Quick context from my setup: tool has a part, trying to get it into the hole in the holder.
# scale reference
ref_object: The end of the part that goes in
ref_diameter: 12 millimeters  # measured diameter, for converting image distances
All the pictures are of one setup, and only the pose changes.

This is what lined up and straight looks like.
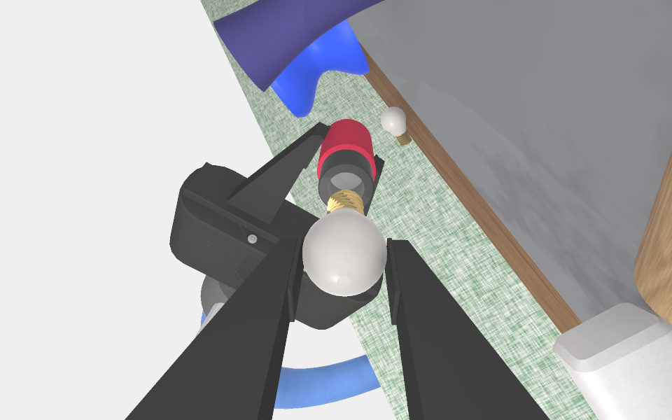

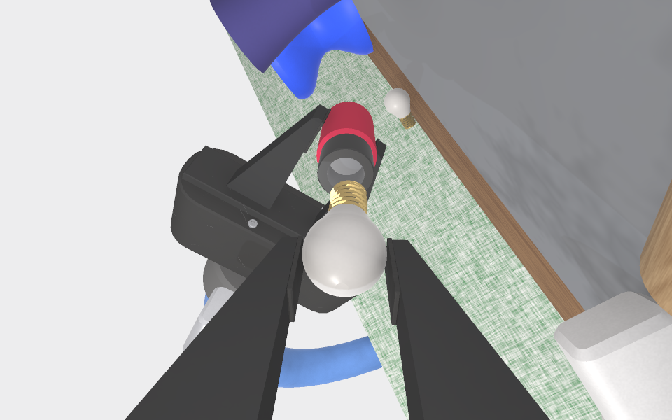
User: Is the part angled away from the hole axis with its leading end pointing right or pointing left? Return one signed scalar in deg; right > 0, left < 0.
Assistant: 2
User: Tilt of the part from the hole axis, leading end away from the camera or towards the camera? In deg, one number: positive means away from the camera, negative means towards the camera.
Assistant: -7
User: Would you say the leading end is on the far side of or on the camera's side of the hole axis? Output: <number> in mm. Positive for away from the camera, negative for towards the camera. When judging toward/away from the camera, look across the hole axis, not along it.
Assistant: 0.9

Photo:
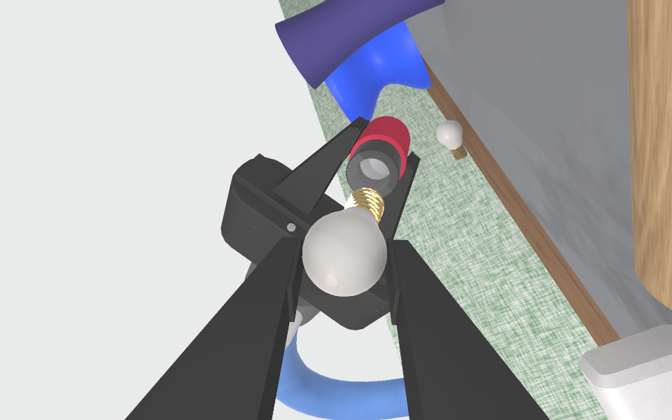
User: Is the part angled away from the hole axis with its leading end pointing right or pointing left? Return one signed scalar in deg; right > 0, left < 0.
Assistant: 2
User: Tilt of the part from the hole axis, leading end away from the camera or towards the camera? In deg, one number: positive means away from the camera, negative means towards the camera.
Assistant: -7
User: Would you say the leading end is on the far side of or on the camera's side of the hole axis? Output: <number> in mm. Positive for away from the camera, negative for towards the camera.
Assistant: 1.3

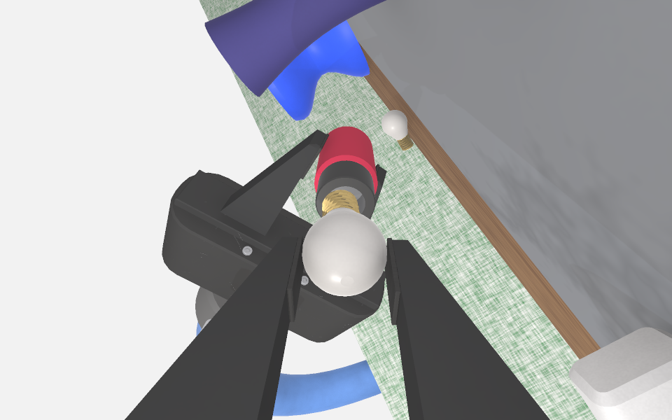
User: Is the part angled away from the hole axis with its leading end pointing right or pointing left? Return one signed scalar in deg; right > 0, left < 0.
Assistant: -4
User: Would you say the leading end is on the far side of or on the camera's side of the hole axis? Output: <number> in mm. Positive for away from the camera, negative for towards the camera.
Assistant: 0.1

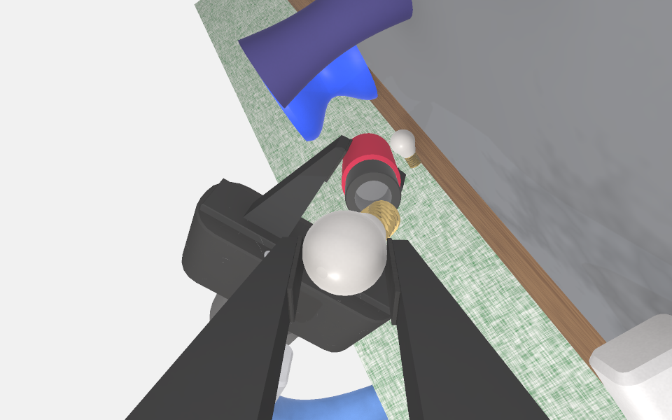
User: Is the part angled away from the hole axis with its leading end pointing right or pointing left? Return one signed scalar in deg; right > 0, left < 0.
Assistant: 28
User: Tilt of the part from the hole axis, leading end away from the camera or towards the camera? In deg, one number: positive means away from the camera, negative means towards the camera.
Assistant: 8
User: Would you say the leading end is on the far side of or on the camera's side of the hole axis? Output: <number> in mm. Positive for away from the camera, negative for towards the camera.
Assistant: 1.5

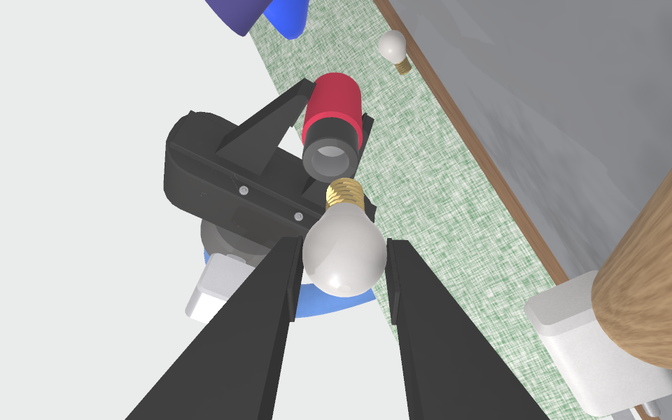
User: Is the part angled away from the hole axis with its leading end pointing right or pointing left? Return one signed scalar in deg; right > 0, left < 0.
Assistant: 0
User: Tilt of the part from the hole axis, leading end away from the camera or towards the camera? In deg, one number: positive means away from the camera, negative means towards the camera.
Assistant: 1
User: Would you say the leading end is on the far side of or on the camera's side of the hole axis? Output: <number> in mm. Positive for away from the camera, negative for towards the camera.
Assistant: 0.2

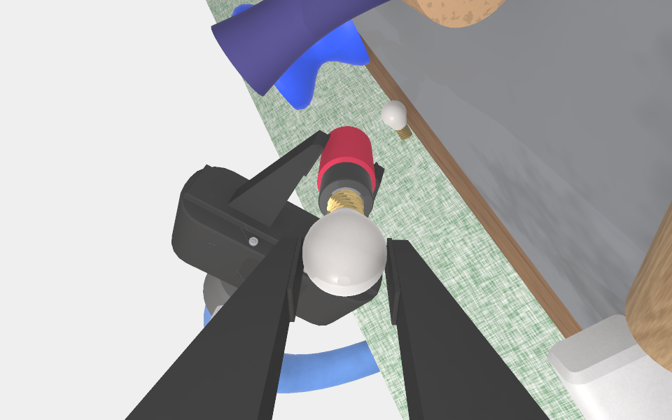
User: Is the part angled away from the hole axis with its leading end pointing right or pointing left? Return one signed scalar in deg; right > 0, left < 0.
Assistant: 0
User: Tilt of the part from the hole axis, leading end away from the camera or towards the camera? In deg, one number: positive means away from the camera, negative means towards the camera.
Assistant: 3
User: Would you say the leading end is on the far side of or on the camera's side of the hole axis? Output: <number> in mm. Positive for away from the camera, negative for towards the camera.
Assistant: -5.3

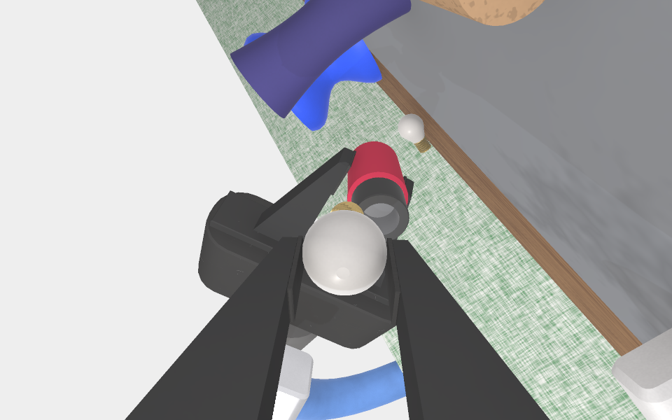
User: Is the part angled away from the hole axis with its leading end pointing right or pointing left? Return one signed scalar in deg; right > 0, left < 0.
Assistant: 0
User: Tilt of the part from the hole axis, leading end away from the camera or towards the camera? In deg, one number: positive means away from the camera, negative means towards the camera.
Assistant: 11
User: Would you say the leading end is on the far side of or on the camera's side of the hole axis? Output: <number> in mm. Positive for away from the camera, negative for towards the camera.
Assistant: -3.6
